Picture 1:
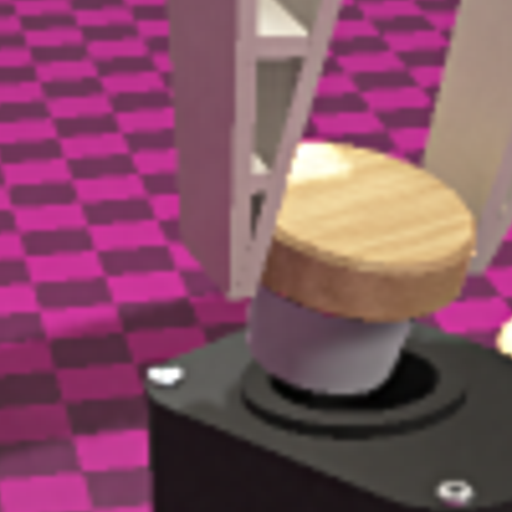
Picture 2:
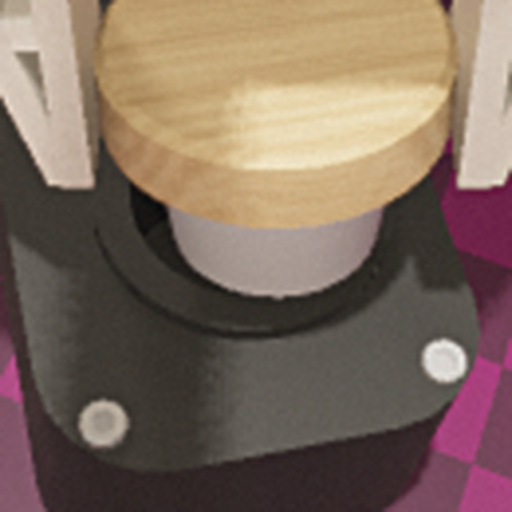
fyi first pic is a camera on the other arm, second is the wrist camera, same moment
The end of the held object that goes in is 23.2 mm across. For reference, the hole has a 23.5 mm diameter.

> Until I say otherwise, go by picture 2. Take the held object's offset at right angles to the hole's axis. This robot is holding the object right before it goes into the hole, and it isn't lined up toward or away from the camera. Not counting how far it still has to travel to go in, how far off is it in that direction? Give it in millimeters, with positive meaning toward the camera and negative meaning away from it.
+4 mm

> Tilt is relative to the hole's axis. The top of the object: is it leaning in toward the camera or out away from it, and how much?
Out away from the camera, 12 degrees

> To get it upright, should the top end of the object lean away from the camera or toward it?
toward

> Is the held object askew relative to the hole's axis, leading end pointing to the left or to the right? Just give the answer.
right

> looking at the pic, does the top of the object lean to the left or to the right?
left

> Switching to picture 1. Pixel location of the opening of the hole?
[353, 377]

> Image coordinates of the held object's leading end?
[318, 352]

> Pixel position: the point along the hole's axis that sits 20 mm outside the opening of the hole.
[354, 238]

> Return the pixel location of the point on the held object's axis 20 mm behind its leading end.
[353, 224]

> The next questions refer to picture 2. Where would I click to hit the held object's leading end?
[275, 219]

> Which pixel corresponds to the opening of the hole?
[244, 193]

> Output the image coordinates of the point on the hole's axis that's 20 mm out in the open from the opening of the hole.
[268, 79]

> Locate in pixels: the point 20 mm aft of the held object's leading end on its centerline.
[275, 64]

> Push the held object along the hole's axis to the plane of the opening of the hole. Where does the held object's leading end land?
[272, 233]

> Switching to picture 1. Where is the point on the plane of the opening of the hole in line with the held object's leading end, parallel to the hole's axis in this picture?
[318, 371]
